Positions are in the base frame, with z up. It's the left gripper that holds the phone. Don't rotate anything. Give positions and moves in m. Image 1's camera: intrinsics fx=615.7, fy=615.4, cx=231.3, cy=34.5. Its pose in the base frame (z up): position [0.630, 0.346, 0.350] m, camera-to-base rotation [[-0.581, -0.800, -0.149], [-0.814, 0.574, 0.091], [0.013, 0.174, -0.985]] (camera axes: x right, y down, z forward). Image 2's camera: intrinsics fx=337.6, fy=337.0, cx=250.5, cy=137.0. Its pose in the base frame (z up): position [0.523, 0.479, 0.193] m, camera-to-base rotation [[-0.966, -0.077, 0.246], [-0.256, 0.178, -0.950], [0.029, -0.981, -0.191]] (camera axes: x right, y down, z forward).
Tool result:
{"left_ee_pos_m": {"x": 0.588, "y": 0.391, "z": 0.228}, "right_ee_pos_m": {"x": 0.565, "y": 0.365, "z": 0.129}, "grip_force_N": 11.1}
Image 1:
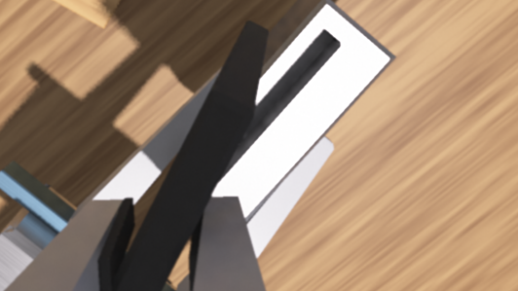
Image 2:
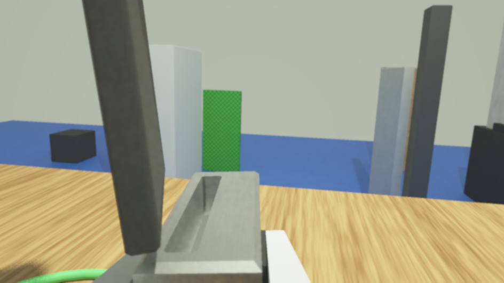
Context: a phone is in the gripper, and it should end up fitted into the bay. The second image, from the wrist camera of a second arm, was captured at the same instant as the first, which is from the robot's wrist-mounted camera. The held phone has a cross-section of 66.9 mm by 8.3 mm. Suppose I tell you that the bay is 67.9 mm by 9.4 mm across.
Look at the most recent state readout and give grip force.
11.1 N
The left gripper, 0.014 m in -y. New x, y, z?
{"x": 0.588, "y": 0.377, "z": 0.228}
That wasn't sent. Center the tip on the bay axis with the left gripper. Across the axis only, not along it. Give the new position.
{"x": 0.577, "y": 0.376, "z": 0.229}
